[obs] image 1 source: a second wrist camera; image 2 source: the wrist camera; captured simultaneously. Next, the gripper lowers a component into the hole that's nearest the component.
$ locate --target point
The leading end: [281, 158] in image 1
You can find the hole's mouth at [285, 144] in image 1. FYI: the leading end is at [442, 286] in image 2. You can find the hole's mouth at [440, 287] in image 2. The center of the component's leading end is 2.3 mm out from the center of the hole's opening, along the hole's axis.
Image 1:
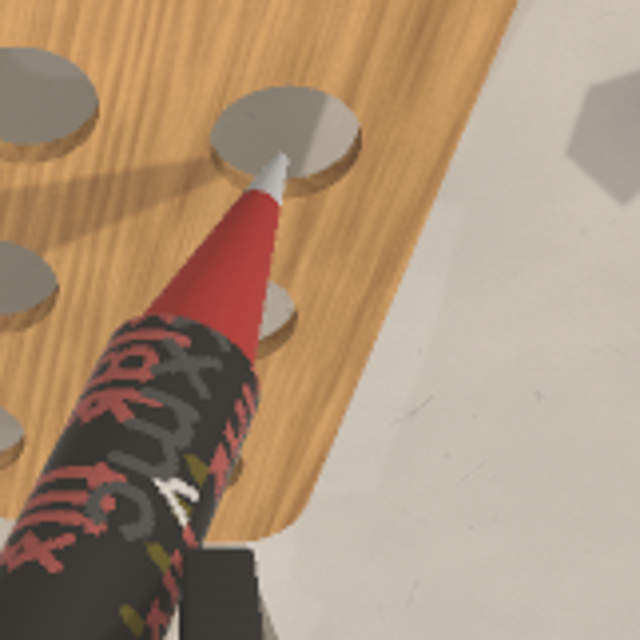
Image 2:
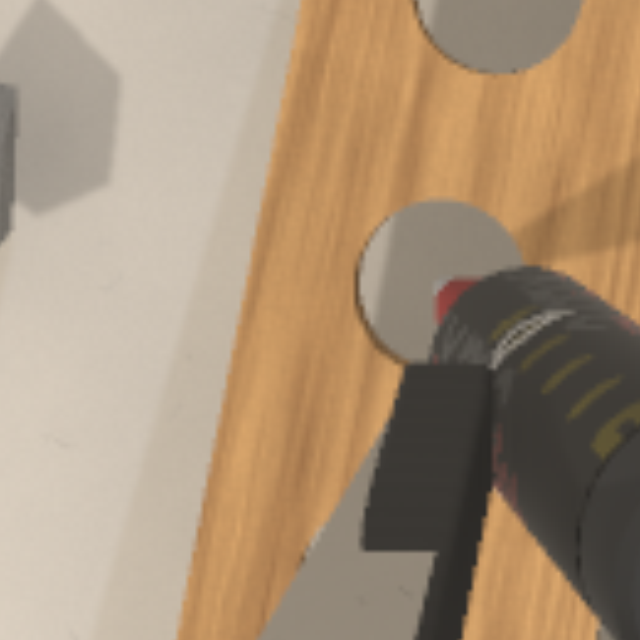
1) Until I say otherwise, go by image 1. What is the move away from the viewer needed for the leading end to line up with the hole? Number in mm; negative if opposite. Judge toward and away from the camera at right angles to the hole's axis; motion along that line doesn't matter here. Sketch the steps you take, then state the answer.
Leading end at [281, 158], hole at [285, 144]
Gap along the axis ≈ 2.3 mm
Pushed straight in, it lands at [280, 146]
Its miss has a component of 2.1 px away from the viewer
Scale that way ≈ 5.65 px/mm
Offset = 2.1 / 5.65 = 0.4 mm
=> -0.4
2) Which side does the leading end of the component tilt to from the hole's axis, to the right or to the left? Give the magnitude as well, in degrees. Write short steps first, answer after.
Leading end at [281, 158]
50 mm back along its center line: [154, 435]
If it were straight, that would be at [308, 468]
The difference has a component of 149.5 px to the left
At about 9.28 px/mm, that's 149.5 / 9.28 = 16.1 mm
Its rear end leans asin(16.1 / 50) = 19° that way, so its leading end points to the right
=> right, 19°
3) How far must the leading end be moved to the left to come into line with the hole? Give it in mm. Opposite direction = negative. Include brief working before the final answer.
Leading end at [281, 158], hole at [285, 144]
Gap along the axis ≈ 2.3 mm
Pushed straight in, it lands at [280, 146]
Its miss has a component of 5.2 px to the left
Scale that way ≈ 7.69 px/mm
Offset = 5.2 / 7.69 = 0.7 mm
=> -0.7
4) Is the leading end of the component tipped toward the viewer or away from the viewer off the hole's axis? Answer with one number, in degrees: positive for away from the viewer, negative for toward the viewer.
5
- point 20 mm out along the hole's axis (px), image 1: [294, 252]
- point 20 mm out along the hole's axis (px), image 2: [412, 315]
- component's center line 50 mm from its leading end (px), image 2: [547, 386]
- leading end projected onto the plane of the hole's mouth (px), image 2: [445, 283]
